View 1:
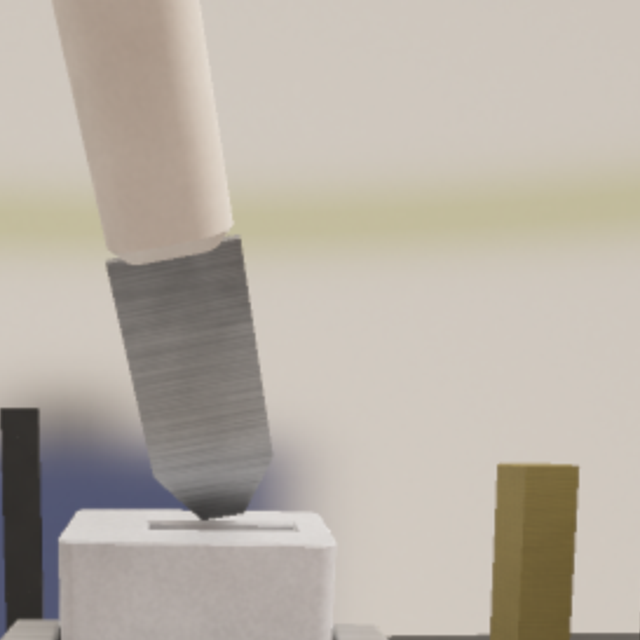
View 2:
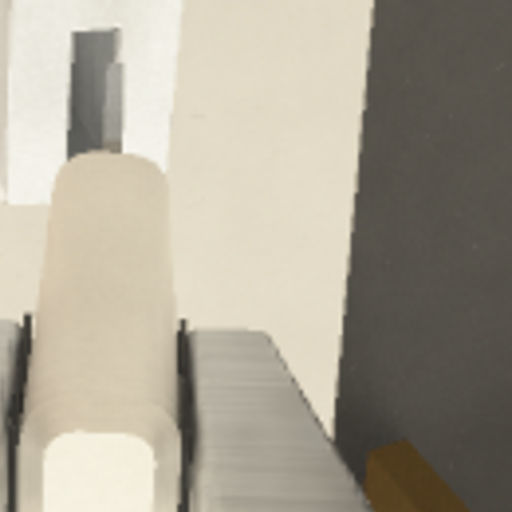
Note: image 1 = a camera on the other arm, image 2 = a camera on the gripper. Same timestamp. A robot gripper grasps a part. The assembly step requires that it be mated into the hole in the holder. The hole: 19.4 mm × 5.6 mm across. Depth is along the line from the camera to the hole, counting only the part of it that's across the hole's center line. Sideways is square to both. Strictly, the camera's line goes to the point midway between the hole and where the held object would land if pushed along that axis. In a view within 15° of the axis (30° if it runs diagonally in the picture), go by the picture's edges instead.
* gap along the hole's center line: 0.9 mm
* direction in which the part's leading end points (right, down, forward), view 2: [0.03, -0.42, 0.91]
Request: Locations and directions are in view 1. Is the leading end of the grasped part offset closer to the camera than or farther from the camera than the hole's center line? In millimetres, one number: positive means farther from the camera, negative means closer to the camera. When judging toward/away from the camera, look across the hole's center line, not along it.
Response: 2.7
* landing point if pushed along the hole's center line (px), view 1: [222, 521]
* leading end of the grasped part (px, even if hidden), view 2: [114, 105]
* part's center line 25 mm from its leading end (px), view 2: [111, 175]
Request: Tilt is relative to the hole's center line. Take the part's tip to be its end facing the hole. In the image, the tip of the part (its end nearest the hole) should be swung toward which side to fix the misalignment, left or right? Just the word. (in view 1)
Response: left
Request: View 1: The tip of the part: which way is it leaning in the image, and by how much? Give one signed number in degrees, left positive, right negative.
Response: -10.2°
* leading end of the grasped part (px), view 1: [222, 515]
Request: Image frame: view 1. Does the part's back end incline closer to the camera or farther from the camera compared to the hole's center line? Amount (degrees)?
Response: 19.2° closer
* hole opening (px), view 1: [220, 525]
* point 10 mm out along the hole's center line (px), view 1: [222, 450]
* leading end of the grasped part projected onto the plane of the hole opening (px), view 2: [112, 102]
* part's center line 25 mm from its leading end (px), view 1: [189, 340]
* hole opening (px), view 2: [92, 102]
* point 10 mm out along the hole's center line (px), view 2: [116, 142]
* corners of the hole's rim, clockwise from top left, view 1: [149, 520], [291, 522], [295, 530], [147, 528]
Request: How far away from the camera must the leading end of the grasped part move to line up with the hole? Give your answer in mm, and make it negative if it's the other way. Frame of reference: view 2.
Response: -1.6
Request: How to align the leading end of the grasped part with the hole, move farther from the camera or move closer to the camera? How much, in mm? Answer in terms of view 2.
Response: 1.6 mm closer
